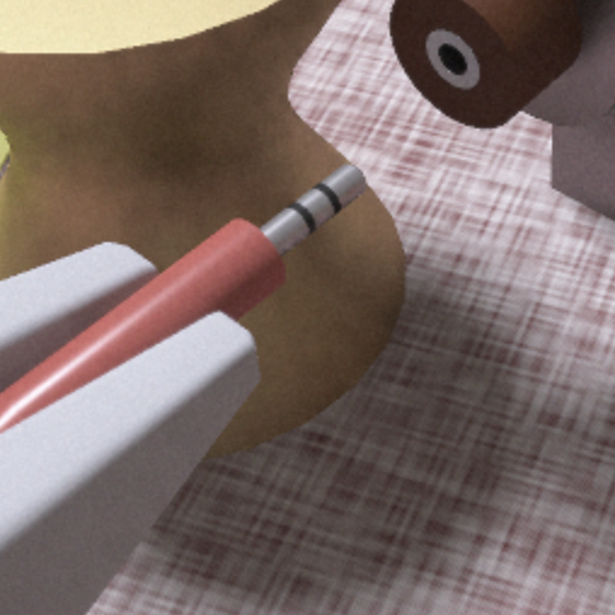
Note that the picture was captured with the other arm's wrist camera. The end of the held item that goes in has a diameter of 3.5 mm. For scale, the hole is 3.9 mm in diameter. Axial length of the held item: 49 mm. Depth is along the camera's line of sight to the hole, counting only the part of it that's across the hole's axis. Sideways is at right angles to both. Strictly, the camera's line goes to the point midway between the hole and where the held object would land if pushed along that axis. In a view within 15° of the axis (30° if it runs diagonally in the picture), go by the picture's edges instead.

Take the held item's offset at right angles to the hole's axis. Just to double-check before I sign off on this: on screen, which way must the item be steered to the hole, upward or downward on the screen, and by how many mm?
Upward, 2.9 mm

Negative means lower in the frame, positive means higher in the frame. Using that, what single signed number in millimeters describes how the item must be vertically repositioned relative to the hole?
+2.9 mm

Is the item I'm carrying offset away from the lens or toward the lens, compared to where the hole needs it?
It's offset away from the lens.

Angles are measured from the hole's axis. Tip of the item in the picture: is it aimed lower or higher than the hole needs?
lower

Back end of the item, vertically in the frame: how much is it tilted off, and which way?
2°, up
